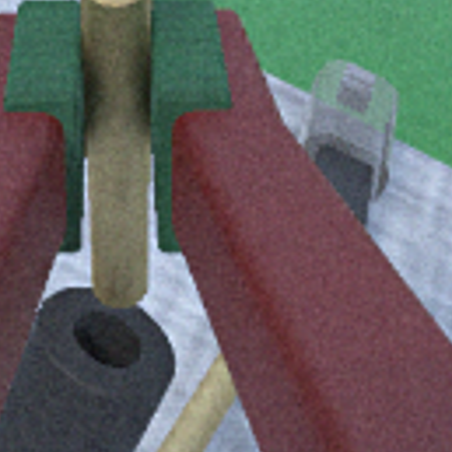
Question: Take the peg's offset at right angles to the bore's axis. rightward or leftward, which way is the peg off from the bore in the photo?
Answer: leftward

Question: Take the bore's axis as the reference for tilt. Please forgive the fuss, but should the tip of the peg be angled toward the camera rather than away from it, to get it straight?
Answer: Yes

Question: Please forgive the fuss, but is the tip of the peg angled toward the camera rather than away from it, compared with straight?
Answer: No

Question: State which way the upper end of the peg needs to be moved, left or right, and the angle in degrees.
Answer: Right, 13 degrees

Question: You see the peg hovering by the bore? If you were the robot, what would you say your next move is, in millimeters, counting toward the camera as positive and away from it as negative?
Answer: +2.8 mm
